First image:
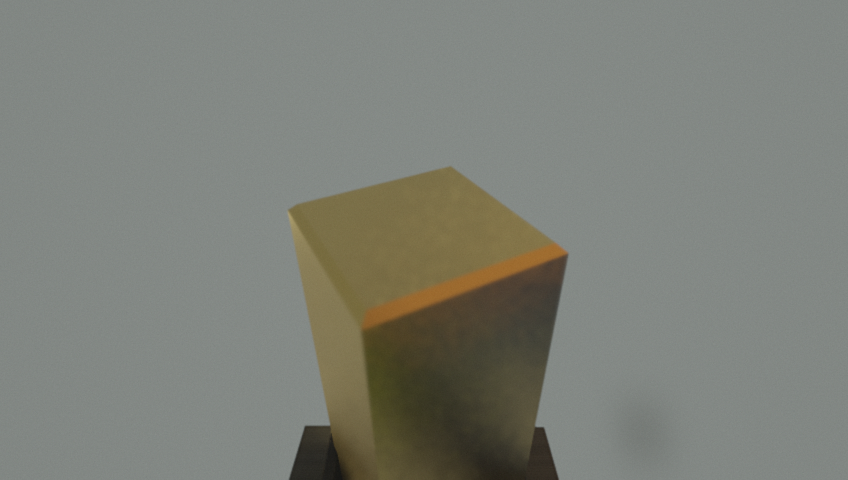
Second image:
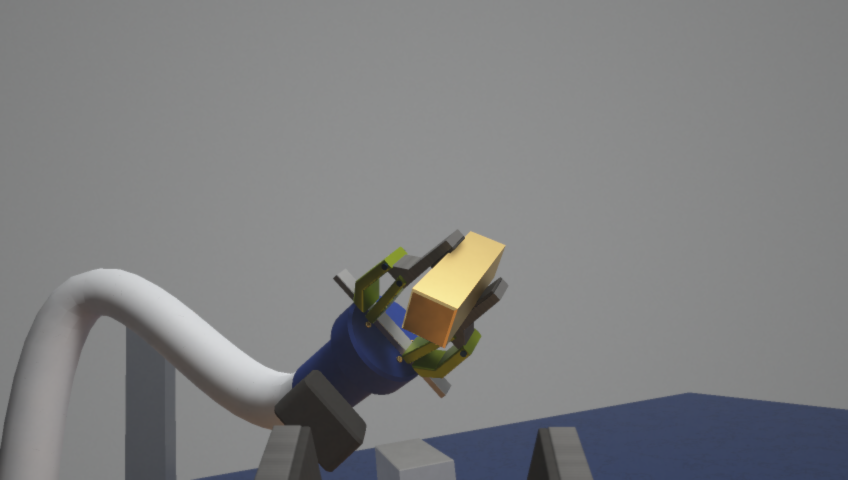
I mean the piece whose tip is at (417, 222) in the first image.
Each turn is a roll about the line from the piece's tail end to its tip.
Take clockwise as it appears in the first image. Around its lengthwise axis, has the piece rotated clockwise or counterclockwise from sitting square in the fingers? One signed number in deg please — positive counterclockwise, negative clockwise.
29
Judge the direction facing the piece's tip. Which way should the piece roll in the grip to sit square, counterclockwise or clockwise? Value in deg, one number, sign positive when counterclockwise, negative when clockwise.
-29
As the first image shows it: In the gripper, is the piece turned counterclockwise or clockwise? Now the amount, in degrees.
Counterclockwise, 29°
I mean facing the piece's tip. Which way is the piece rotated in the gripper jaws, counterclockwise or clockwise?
Counterclockwise
